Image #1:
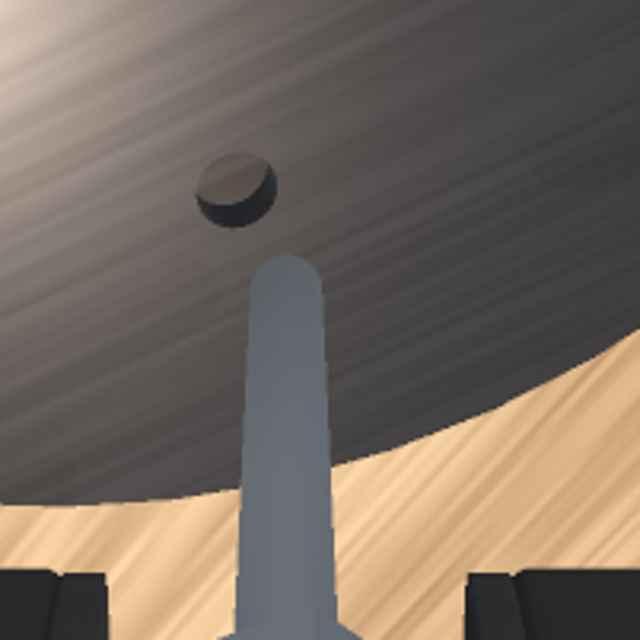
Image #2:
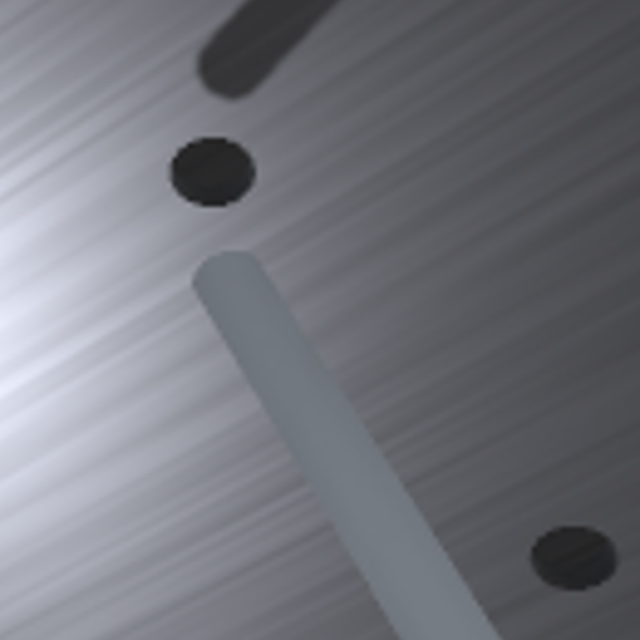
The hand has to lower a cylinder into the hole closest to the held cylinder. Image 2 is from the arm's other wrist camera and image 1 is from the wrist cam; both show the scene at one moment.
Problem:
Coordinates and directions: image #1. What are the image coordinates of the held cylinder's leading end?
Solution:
(286, 289)
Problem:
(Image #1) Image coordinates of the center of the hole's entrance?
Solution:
(237, 190)
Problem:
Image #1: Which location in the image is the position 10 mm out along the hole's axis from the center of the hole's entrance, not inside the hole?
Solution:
(271, 271)
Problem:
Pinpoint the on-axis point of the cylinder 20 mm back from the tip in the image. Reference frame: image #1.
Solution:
(286, 423)
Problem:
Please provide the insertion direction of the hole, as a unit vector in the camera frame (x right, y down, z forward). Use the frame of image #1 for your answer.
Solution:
[-0.23, -0.67, 0.71]
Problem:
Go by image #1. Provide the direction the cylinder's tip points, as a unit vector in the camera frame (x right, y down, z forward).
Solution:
[0.00, -0.51, 0.86]
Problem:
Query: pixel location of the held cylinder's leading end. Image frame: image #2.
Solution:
(227, 277)
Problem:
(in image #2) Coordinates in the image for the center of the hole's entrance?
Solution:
(212, 172)
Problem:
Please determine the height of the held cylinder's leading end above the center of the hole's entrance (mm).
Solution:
13.0
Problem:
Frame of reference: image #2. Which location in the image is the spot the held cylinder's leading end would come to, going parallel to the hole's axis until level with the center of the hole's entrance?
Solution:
(211, 179)
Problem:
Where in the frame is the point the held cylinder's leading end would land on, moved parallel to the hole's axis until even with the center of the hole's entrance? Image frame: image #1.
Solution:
(240, 183)
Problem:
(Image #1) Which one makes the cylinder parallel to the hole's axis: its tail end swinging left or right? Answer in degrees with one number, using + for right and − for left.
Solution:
8
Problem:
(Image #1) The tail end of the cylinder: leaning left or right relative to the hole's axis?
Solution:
Left
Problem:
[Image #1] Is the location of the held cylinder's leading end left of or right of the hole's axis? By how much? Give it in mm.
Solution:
0.4 mm right
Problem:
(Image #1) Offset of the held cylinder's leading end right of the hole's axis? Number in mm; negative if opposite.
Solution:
0.4
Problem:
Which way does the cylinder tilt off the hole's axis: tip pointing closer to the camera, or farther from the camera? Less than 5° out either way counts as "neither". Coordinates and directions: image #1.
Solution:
Farther
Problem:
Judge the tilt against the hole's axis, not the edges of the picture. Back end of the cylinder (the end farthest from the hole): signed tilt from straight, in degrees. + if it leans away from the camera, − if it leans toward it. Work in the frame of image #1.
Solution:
-16°
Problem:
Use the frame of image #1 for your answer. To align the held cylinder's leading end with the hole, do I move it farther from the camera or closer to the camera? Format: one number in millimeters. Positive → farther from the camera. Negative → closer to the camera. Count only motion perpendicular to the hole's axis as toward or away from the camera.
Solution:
0.4
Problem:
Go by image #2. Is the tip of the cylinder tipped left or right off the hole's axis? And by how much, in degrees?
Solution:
15° left
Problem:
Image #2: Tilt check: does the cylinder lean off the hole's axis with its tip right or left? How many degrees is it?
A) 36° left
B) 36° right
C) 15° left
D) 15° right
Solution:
C
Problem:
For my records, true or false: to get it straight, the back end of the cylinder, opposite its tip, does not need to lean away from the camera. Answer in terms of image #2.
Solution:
True
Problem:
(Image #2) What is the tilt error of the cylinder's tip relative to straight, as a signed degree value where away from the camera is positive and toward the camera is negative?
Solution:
-11°
